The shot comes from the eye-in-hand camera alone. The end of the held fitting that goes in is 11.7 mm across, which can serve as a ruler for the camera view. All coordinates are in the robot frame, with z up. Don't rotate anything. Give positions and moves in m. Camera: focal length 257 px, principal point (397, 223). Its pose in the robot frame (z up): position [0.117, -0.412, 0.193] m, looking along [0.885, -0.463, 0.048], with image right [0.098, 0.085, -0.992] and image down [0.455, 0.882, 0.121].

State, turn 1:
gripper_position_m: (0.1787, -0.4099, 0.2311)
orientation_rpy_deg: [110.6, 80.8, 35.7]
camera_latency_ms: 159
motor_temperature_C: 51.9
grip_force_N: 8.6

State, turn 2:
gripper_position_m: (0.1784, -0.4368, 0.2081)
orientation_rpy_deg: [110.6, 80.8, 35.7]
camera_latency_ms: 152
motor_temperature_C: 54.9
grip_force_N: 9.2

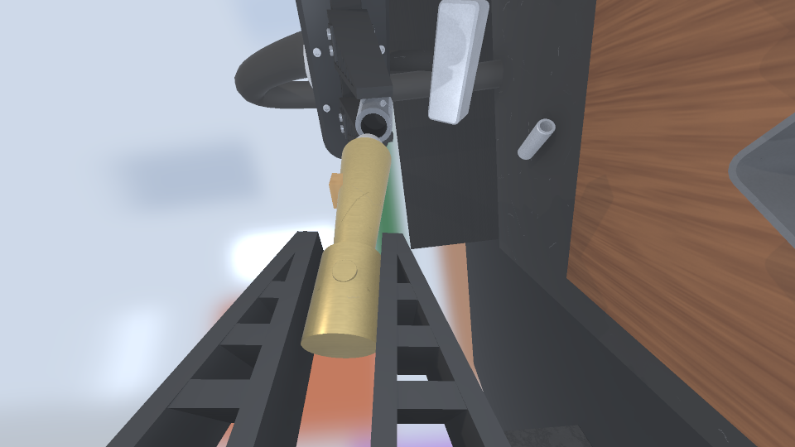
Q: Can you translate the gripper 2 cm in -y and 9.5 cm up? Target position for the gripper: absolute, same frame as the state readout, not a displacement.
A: (0.1784, -0.4568, 0.3031)
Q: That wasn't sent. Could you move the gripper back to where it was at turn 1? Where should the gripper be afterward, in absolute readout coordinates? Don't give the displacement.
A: (0.1787, -0.4099, 0.2311)
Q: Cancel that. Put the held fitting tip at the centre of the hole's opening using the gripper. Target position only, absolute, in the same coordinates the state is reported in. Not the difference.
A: (0.1901, -0.4610, 0.2071)
